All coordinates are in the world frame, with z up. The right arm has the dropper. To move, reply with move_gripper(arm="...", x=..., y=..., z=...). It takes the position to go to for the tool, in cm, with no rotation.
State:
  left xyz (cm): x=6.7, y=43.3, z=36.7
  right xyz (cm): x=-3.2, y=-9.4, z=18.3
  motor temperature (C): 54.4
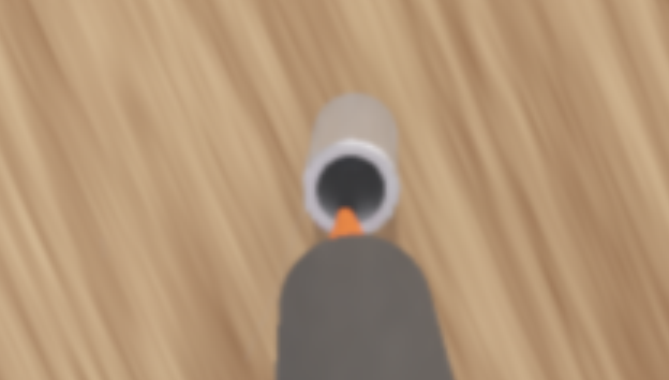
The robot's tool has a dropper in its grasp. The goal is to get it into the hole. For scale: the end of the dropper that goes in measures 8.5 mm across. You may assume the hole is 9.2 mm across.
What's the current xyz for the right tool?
x=-3.2, y=-9.4, z=18.3
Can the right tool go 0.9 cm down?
move_gripper(arm="right", x=-3.2, y=-9.4, z=17.4)
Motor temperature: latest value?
54.4 C
